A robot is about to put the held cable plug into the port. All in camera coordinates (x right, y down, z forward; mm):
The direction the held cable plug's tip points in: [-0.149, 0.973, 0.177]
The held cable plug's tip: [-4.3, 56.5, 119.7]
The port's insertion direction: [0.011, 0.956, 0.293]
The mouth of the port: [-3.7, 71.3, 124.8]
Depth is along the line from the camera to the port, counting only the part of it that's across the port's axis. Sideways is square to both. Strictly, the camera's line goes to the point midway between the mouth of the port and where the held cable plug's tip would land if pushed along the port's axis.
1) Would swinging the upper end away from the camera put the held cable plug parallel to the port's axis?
No
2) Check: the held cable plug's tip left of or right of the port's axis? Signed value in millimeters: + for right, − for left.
-0.4
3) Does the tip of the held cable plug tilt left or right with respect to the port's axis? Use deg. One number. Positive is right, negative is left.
-10
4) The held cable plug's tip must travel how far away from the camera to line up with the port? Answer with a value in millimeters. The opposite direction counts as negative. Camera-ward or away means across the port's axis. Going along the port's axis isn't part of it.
0.5
